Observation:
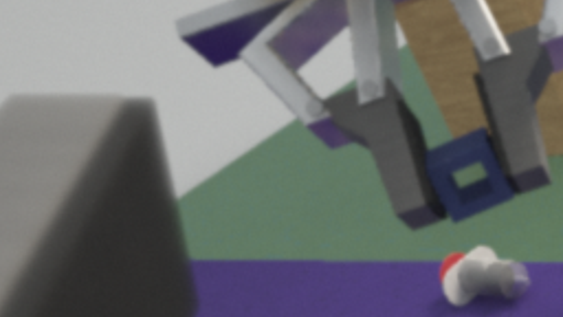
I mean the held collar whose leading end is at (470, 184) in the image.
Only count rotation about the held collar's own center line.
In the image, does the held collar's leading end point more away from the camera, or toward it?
toward
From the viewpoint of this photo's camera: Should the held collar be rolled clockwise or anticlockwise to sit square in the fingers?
clockwise
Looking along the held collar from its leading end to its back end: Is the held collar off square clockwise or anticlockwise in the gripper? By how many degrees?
anticlockwise, 5°
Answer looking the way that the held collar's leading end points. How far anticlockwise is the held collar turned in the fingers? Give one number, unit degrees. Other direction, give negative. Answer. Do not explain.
-5
